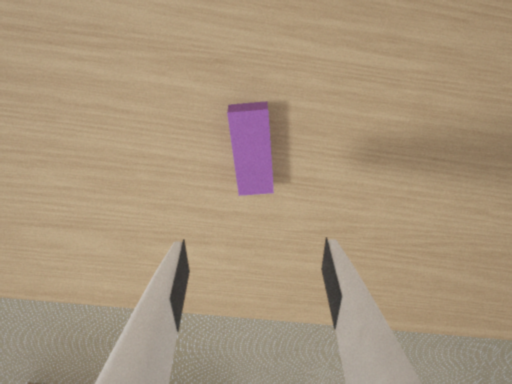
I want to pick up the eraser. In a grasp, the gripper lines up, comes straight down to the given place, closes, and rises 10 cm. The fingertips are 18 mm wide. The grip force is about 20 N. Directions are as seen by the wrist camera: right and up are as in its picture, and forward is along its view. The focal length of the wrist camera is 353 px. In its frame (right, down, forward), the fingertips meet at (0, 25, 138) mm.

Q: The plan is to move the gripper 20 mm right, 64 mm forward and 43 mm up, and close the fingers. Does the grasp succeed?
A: No

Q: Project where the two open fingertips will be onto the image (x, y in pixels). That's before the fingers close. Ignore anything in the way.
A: (244, 160) and (337, 159)

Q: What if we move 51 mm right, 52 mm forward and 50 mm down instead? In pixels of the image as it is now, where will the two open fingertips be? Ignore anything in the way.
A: (300, 332) and (398, 330)
